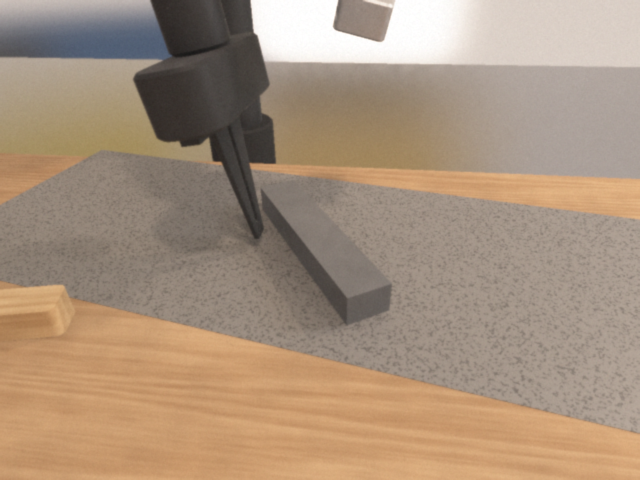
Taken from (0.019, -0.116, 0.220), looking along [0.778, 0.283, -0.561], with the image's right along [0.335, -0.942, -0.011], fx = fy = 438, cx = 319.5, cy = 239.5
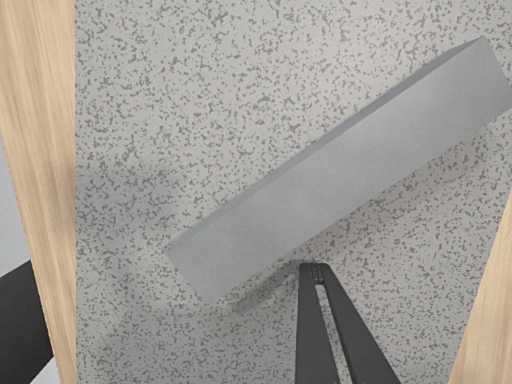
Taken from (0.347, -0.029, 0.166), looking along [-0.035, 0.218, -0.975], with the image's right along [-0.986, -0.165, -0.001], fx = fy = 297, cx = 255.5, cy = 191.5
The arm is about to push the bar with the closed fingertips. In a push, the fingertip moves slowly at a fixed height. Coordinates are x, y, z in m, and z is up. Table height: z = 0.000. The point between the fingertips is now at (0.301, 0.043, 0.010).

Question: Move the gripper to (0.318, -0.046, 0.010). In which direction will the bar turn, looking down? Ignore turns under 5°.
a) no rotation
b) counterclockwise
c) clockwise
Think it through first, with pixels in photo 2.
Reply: The push goes from (313, 265) to (317, 101).
In photo 2, it goes mostly up.
The center of mass is at (326, 179).
The push's line passes left of the center of mass.
Pushing up, left of the center of mass, turns it clockwise.
Answer: c
